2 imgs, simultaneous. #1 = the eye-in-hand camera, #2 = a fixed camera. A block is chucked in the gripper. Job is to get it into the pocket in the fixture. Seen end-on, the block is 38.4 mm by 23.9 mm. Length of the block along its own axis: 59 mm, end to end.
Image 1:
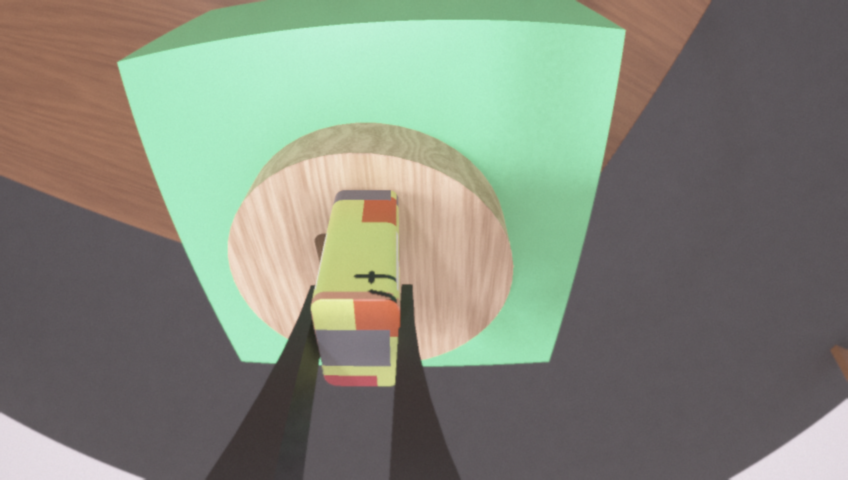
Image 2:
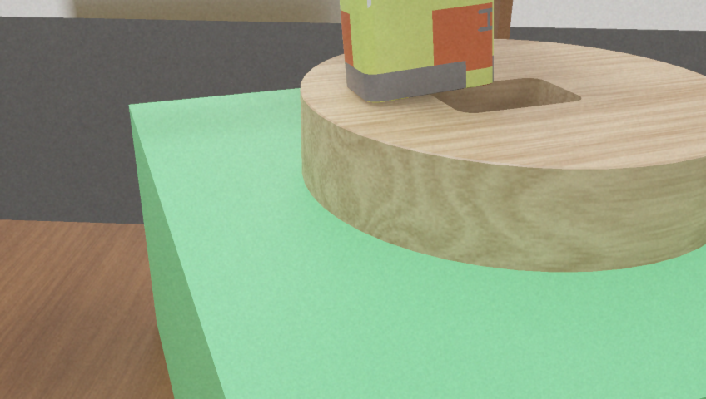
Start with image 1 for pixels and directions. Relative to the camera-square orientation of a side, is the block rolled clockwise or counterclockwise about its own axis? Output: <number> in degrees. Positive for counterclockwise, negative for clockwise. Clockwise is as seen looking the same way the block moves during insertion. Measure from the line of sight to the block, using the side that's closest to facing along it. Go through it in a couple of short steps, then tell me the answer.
Across its tip, its midline runs from [337, 232] to [398, 232]
Square to the camera, that would run from [337, 229] to [398, 235]
So it's rolled about 6° counterclockwise
=> 6

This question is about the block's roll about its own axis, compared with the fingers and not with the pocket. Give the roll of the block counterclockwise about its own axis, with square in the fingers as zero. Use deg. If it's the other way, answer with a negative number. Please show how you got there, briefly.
Across its tip, its midline runs from [337, 232] to [398, 232]
Square in the fingers, that would run from [337, 234] to [398, 230]
So it's rolled about 4° clockwise
=> -4

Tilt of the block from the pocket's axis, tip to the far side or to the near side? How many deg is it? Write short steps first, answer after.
Tip at [367, 232]
50 mm back along its center line: [360, 326]
If it were straight, that would be at [352, 333]
The difference has a component of 8.5 px to the near side
At about 1.99 px/mm, that's 8.5 / 1.99 = 4.3 mm
Its back end leans asin(4.3 / 50) = 5° that way, so its tip points to the far side
=> far side, 5°

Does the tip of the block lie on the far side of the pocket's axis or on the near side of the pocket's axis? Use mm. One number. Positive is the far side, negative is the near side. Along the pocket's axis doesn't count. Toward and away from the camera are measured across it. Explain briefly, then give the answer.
Image 1: tip at [367, 232], pocket at [349, 269]
Image 2: tip at [419, 84], pocket at [503, 94]
Let g be the gap along the axis, d the offset away from image 1's camera, and s the offset to the right in image 1
s ≈ 4.8 mm
In image 1 it looks -15.4 mm out along the axis: 0.7 g + 0.71 d - 0.01 s = -15.4
In image 2 it looks -23.9 mm across the axis (right is positive): 0.95 d - 0.33 s = -23.9
Solving: g = 1.9 mm, d = -23.5 mm
=> -23.5

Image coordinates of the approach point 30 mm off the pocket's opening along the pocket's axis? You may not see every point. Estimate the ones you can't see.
[340, 323]

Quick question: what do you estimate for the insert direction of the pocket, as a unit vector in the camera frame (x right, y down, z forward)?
[0.00, -0.64, 0.77]

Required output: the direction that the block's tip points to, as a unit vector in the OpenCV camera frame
[-0.06, -0.58, 0.81]

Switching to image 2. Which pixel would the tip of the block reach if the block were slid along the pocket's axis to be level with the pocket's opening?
[418, 91]

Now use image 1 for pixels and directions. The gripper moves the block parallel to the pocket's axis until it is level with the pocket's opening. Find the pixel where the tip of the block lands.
[368, 229]

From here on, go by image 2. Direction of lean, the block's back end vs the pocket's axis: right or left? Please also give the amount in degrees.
left, 5°

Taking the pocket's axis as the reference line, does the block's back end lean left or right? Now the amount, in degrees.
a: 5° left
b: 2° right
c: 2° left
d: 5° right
a

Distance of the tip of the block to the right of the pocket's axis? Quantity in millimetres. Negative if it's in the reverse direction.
-24.0

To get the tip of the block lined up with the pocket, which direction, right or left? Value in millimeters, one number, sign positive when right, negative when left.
24.0

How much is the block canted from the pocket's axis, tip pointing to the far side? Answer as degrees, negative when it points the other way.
-1
